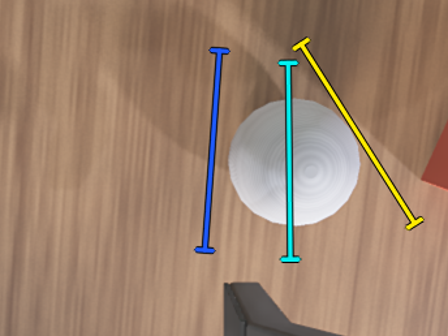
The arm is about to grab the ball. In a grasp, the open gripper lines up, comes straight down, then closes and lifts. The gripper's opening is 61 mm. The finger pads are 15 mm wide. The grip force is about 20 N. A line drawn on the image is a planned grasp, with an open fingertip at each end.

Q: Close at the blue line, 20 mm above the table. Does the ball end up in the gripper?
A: No
